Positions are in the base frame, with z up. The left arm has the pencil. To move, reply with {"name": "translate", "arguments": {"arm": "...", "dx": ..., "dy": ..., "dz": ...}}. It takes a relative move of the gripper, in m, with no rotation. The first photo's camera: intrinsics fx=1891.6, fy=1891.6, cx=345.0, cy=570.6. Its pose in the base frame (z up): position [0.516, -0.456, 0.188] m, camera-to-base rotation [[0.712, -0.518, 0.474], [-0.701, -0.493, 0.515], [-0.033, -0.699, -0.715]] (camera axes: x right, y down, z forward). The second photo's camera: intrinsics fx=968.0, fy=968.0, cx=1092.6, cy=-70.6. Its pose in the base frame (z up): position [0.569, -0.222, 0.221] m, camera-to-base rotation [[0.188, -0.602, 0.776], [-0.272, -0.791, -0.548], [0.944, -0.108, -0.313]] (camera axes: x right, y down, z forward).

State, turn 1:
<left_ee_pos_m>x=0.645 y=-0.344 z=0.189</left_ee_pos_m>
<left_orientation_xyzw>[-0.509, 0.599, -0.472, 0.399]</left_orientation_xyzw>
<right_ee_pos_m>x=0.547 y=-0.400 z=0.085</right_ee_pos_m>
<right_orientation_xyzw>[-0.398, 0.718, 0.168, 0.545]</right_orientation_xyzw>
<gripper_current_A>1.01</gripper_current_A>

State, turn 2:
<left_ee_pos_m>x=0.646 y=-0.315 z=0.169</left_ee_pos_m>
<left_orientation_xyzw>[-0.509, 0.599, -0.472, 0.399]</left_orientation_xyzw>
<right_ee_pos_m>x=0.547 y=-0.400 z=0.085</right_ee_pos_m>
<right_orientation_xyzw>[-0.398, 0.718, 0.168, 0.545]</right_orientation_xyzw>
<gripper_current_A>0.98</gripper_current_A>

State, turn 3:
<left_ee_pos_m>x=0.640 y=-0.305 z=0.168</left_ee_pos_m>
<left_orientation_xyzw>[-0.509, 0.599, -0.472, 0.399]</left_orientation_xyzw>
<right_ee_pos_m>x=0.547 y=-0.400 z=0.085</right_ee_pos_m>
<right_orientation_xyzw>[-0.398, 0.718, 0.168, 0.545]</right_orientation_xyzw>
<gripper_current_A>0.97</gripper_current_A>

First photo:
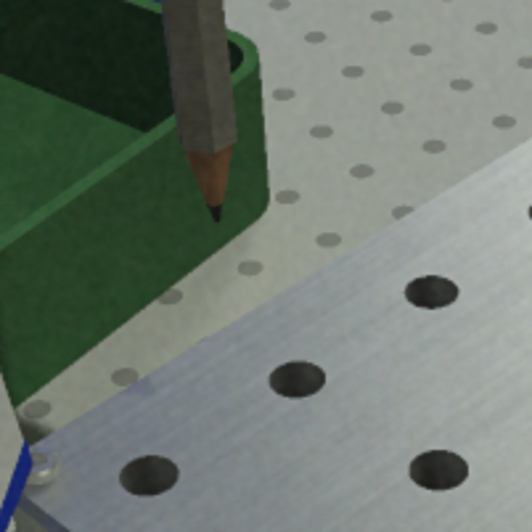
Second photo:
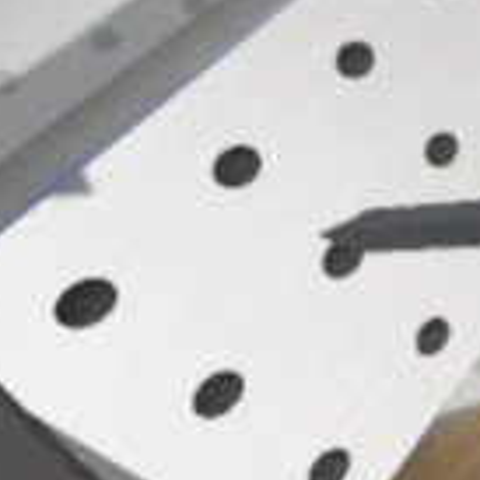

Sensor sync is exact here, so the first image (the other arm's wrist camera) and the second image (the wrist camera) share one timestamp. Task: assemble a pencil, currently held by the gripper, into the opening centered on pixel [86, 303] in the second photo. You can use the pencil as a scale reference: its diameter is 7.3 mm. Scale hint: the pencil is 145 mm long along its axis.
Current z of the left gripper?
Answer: 0.168
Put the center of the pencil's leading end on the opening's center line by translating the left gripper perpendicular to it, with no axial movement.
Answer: {"name": "translate", "arguments": {"arm": "left", "dx": -0.014, "dy": 0.002, "dz": 0.000}}
